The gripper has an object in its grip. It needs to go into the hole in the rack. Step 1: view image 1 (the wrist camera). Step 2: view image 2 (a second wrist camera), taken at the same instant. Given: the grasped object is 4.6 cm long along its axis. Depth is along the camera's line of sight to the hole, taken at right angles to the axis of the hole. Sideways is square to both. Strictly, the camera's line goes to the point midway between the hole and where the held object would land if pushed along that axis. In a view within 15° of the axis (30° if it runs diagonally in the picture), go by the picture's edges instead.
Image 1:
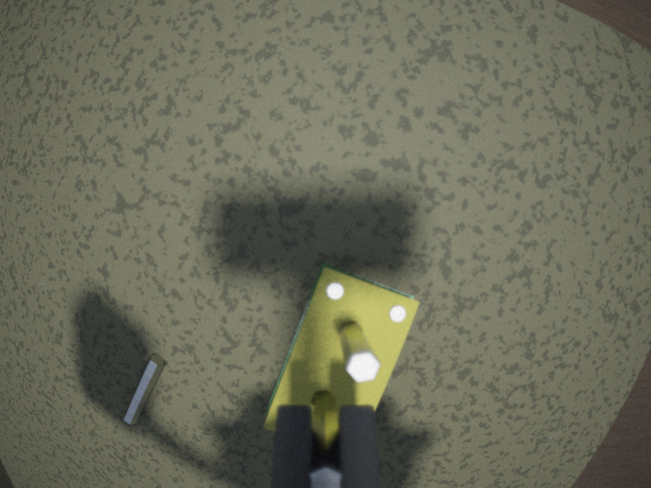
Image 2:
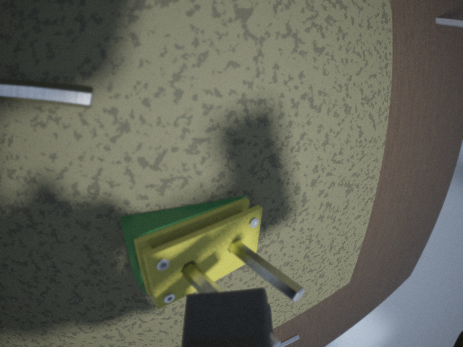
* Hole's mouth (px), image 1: (322, 400)
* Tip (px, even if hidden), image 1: (325, 401)
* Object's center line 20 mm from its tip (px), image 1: (325, 428)
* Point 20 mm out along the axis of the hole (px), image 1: (322, 428)
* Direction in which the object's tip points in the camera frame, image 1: [0.00, 0.07, 1.00]
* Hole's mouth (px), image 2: (188, 268)
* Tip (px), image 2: (189, 269)
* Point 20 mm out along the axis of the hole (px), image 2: (220, 300)
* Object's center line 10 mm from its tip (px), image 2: (203, 284)
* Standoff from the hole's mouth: 0.2 mm
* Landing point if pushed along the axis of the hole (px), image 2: (188, 269)
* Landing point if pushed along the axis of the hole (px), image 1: (325, 401)
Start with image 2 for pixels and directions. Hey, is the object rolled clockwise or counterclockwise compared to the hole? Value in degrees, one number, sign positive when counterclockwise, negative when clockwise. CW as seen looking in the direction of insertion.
21
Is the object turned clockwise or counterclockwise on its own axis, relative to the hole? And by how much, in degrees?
21° counterclockwise
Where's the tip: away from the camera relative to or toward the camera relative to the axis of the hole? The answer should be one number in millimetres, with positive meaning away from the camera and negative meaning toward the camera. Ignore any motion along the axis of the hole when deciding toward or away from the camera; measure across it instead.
0.7
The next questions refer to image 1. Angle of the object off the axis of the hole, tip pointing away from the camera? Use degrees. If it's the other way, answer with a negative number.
1
